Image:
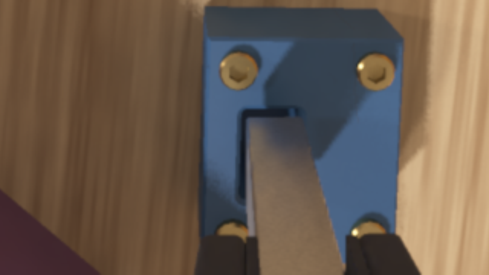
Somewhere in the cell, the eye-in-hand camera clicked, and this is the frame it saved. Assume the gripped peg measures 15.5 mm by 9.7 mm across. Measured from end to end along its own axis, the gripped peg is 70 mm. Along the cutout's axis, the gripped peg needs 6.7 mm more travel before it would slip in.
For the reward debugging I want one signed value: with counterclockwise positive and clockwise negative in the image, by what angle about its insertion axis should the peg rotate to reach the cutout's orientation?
-2°

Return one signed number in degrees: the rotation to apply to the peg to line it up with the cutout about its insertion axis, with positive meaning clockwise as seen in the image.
2

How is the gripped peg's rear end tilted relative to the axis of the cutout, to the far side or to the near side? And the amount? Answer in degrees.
4° to the near side

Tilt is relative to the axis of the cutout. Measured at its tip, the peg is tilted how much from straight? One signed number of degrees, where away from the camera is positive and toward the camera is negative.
+4°

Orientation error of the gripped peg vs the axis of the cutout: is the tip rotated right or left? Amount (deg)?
2° right

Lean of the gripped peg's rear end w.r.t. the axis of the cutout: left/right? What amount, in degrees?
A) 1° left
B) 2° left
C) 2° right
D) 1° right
B

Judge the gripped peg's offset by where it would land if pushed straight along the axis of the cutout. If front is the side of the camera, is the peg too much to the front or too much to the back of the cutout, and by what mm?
Too much to the front, 1.8 mm.

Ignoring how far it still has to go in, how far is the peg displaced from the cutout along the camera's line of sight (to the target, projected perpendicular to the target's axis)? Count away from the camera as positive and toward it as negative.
-1.8 mm
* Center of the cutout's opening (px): (270, 156)
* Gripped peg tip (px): (275, 163)
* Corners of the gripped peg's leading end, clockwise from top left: (246, 117), (303, 117), (303, 208), (246, 209)
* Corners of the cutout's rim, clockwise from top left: (241, 109), (302, 110), (299, 201), (238, 201)
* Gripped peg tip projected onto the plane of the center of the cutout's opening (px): (270, 145)
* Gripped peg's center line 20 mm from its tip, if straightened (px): (291, 226)
